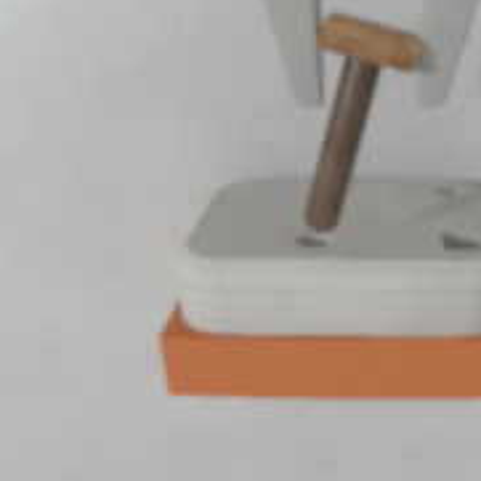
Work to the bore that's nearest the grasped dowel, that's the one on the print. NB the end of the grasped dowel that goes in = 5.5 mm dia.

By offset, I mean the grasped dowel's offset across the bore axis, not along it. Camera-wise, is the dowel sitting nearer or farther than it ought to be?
nearer
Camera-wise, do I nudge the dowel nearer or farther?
farther
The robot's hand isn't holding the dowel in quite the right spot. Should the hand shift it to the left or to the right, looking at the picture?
It should shift it to the left.
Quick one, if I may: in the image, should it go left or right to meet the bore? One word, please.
left
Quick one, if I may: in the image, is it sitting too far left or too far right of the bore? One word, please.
right
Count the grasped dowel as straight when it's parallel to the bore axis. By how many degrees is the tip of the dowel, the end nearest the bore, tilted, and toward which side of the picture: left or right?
15° to the left
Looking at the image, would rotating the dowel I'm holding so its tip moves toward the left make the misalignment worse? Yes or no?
Yes
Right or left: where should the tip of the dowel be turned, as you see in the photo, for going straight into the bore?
right
